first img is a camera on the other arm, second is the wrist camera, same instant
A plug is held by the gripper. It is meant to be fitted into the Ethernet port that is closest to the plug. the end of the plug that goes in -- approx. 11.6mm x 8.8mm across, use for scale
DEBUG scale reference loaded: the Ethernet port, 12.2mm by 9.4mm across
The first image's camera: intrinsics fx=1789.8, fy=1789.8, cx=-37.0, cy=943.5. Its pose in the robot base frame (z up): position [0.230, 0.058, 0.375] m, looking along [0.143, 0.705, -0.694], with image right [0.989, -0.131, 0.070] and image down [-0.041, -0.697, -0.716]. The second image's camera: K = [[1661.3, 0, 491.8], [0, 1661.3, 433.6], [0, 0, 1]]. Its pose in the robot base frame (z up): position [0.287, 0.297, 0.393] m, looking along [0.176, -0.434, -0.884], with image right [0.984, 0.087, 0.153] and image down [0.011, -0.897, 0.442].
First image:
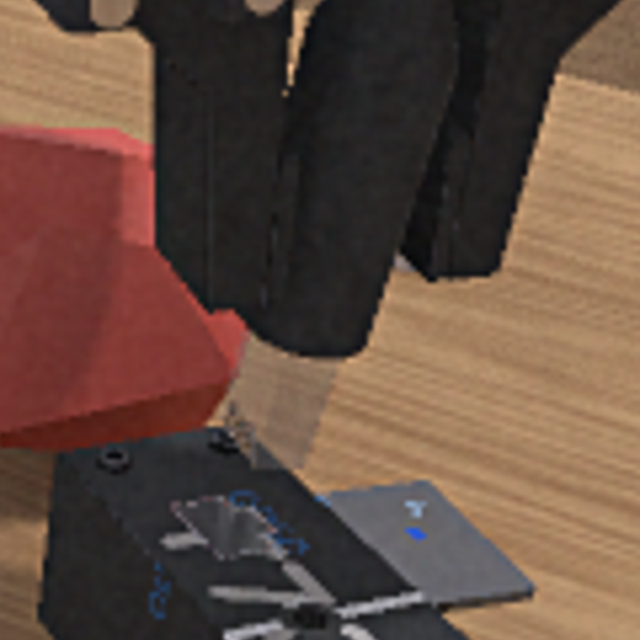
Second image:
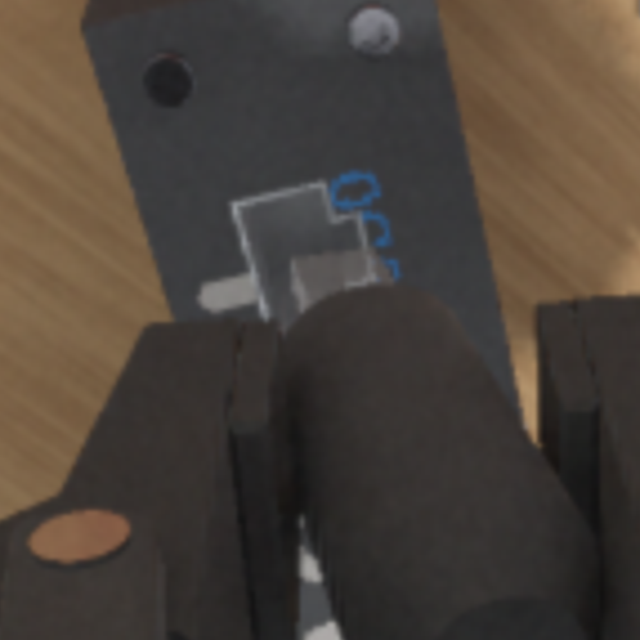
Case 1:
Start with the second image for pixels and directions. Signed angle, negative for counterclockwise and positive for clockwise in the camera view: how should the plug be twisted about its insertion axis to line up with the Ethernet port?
-9.2°
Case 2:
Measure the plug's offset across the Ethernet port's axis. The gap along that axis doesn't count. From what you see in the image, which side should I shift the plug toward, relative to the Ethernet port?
The left
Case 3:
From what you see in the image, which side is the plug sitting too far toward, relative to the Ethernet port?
The right
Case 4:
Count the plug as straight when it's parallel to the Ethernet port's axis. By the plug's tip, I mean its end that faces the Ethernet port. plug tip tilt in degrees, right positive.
-5.7
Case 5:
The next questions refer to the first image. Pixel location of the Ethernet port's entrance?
(221, 527)
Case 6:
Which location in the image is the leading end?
(260, 445)
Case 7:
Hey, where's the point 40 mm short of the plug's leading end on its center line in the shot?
(365, 99)
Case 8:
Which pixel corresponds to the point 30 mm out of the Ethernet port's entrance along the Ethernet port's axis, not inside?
(266, 294)
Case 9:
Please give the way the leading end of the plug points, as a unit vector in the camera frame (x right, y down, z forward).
[-0.17, 0.73, 0.67]
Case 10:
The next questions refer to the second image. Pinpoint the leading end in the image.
(338, 320)
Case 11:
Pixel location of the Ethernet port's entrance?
(297, 263)
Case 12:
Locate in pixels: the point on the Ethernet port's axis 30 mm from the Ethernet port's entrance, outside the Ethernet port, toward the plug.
(318, 415)
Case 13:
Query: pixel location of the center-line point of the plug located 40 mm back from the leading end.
(454, 573)
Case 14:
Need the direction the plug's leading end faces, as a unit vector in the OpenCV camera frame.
[-0.25, -0.43, 0.87]
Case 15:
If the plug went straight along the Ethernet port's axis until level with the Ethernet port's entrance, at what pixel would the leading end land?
(328, 269)
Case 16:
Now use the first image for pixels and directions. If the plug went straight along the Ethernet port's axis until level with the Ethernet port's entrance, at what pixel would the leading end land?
(243, 529)
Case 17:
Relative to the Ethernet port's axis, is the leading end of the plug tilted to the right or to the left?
left
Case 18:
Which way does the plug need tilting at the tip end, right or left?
Right
